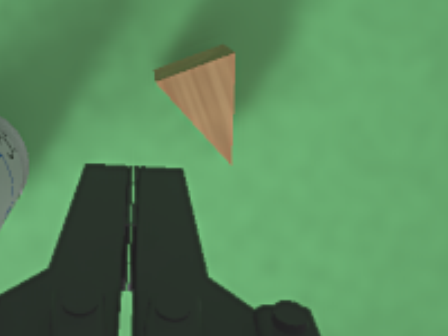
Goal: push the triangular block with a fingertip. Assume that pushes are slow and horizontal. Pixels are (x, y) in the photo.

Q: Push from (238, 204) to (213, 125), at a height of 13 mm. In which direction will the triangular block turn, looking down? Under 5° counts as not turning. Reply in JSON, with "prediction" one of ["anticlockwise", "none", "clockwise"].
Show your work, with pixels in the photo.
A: In the photo, it goes mostly up.
The center of mass is at (203, 92).
The push's line passes through the center of mass.
Pushing up, through the center of mass, slides it with almost no turn.
Answer: {"prediction": "none"}
